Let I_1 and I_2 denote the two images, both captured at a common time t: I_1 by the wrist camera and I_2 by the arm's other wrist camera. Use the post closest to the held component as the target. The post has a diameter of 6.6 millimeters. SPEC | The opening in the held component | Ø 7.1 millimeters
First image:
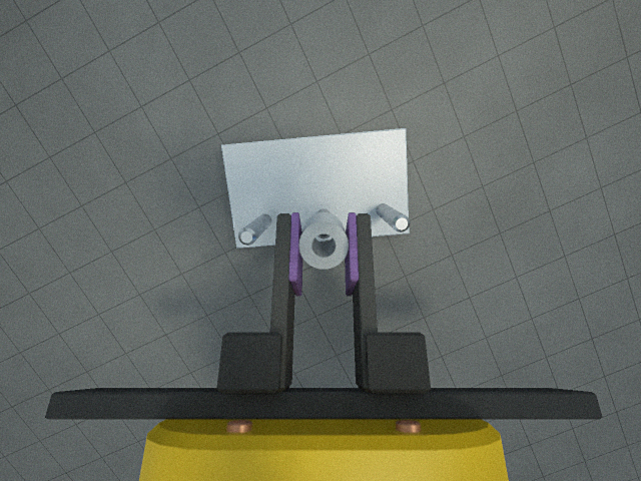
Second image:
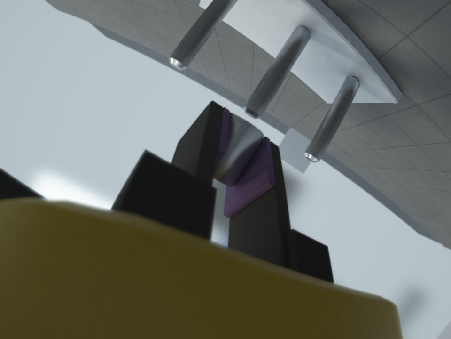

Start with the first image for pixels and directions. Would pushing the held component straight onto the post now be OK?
Yes. It's lined up and straight, so guide it straight on.
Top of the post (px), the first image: [323, 230]
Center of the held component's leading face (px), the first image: [323, 232]
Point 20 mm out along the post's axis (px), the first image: [323, 243]
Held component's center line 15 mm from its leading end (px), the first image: [323, 242]
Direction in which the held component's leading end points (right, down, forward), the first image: [0.00, -0.22, 0.98]
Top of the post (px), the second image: [250, 115]
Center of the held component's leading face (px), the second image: [245, 123]
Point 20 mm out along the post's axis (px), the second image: [217, 167]
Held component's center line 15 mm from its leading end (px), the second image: [220, 162]
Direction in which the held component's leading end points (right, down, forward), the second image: [0.53, -0.84, -0.07]
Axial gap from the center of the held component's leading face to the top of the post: 3.1 mm
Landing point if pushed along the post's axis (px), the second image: [250, 115]
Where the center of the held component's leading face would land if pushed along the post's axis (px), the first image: [323, 230]
